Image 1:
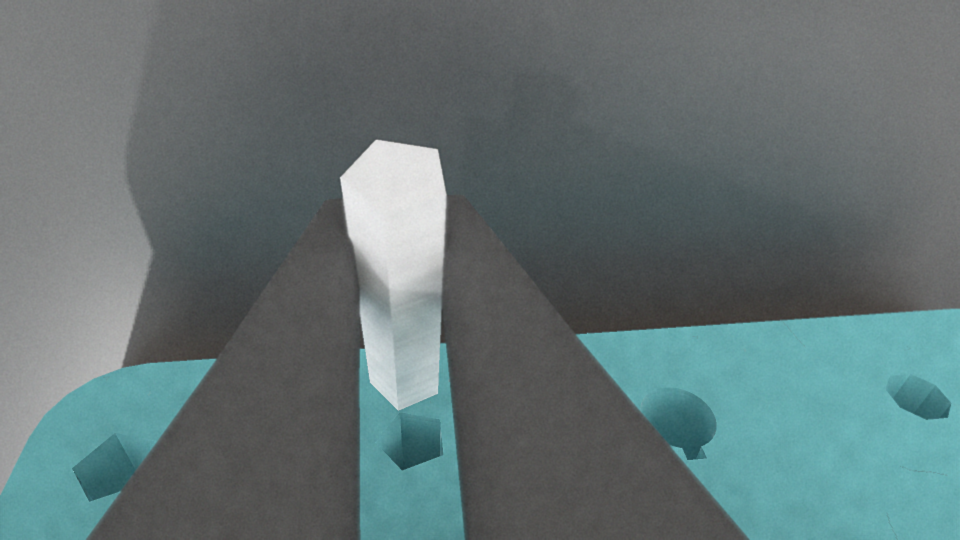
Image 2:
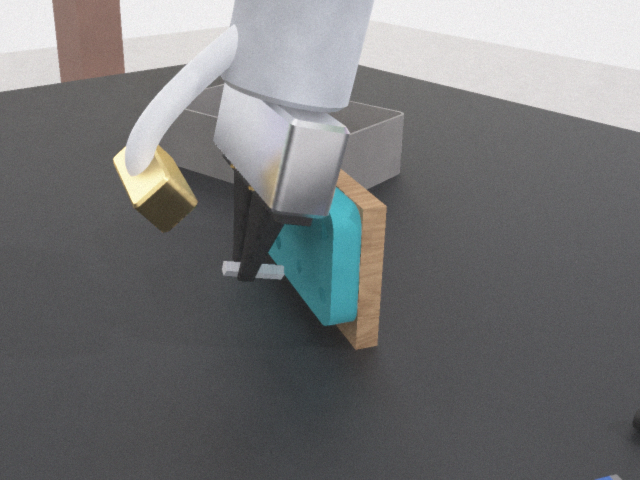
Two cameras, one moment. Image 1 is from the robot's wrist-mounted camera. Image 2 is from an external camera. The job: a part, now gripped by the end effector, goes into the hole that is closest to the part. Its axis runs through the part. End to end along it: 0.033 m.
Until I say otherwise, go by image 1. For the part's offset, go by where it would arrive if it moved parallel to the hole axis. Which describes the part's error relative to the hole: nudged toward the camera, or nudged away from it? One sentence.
It's nudged away from the camera.
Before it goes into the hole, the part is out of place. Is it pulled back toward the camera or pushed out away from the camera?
Pushed out
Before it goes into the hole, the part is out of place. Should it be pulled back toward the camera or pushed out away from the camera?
Pulled back
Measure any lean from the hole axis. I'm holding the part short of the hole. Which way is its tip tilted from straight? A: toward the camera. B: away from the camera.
B
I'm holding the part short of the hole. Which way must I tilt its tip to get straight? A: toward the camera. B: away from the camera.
A
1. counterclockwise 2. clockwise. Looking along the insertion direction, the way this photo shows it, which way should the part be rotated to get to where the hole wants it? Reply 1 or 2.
2
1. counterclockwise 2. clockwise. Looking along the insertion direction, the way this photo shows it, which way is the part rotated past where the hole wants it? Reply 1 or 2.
1
